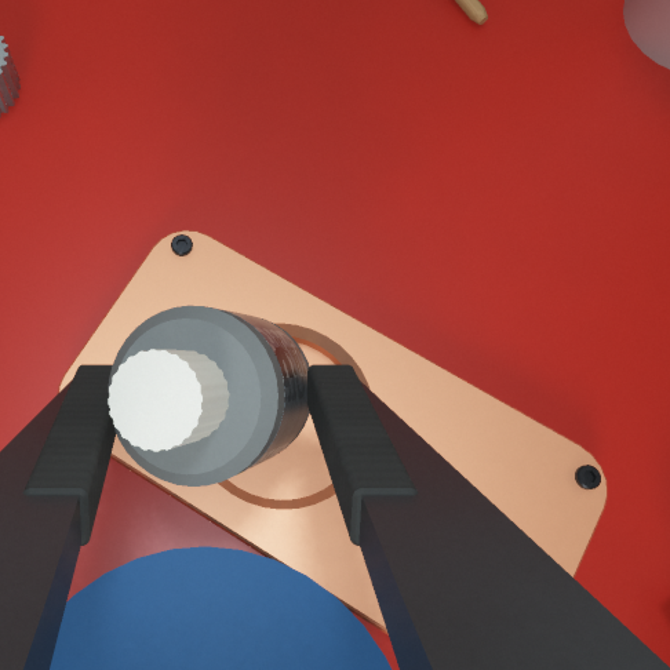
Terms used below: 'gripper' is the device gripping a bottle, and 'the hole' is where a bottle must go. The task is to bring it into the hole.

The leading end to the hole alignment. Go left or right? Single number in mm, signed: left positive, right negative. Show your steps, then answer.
Leading end at [243, 388], hole at [281, 412]
Gap along the axis ≈ 18.3 mm
Pushed straight in, it lands at [239, 409]
Its miss has a component of 41.9 px left
Scale that way ≈ 4.95 px/mm
Offset = 41.9 / 4.95 = 8.5 mm
Answer: -8.5
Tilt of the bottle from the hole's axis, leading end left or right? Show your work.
Leading end at [243, 388]
30 mm back along its center line: [188, 395]
If it were straight, that would be at [252, 340]
The difference has a component of 64.6 px left
At about 6.91 px/mm, that's 64.6 / 6.91 = 9.3 mm
Its top leans asin(9.3 / 30) = 18° that way, so its leading end points right
Answer: Right
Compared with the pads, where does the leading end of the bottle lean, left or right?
Right
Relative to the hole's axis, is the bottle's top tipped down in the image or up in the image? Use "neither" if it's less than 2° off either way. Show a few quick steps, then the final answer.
Leading end at [243, 388]
30 mm back along its center line: [188, 395]
If it were straight, that would be at [252, 340]
The difference has a component of 51.1 px down in the image
At about 6.7 px/mm, that's 51.1 / 6.7 = 7.6 mm
Its top leans asin(7.6 / 30) = 15° that way, so its leading end points up in the image
Answer: Down
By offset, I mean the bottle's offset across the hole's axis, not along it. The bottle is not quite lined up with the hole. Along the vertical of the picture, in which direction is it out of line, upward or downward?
Upward
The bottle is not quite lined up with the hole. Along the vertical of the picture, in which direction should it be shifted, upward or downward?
Downward
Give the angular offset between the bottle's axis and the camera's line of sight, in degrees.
15°
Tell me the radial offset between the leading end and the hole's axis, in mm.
8.5 mm
